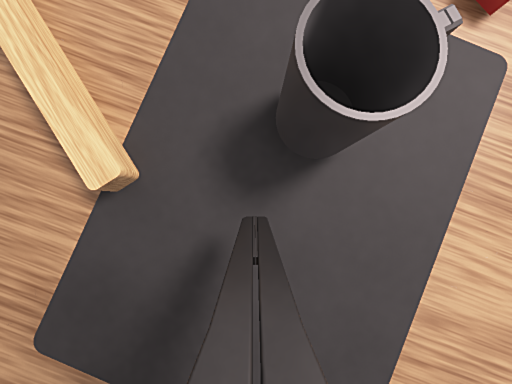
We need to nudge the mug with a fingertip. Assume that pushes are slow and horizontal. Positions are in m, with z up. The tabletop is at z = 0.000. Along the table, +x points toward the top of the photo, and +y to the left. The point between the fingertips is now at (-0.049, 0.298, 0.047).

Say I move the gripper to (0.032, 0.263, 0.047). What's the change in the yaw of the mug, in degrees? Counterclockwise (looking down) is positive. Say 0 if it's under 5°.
-16

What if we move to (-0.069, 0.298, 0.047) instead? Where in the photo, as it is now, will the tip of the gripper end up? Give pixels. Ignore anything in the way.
(254, 253)

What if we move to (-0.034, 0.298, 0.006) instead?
(255, 196)

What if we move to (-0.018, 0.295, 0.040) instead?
(260, 171)

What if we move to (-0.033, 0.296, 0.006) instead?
(257, 195)

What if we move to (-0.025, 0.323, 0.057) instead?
(210, 179)
